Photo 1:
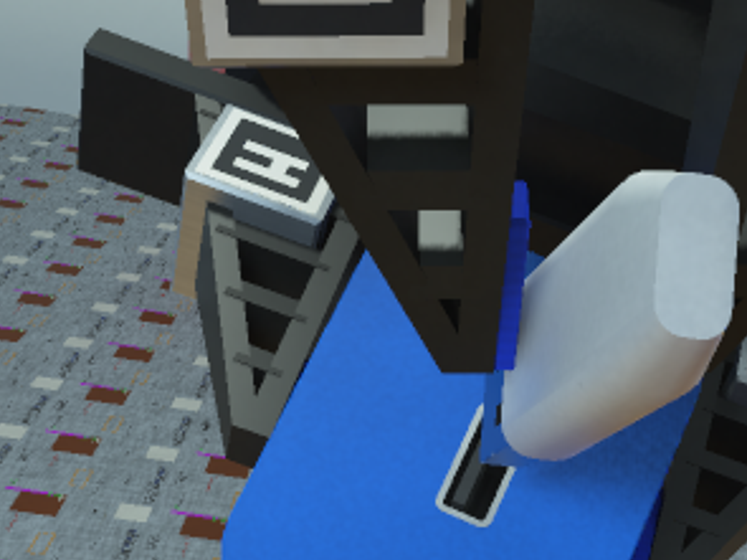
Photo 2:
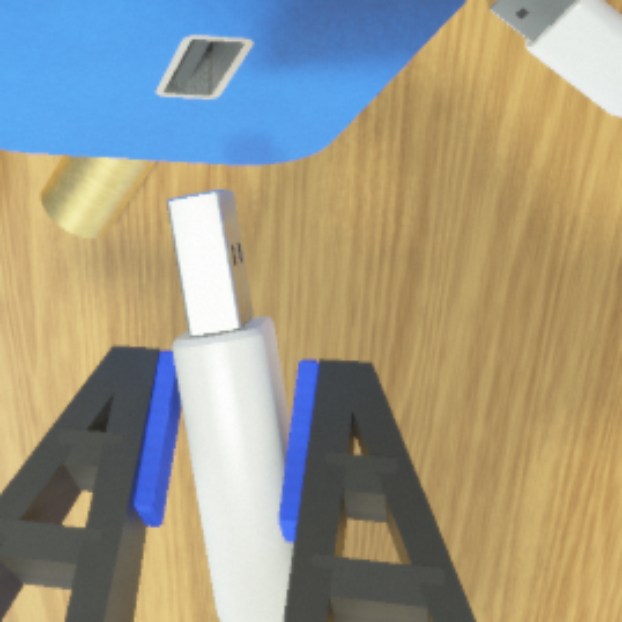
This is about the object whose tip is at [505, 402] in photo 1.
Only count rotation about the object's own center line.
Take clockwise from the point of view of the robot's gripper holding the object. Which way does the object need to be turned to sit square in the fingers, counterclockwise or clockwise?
Counterclockwise
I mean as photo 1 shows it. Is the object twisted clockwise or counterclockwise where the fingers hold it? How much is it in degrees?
4° clockwise
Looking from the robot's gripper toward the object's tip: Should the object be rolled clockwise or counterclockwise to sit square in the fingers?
Counterclockwise
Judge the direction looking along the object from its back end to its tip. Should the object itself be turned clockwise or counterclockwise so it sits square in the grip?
Counterclockwise
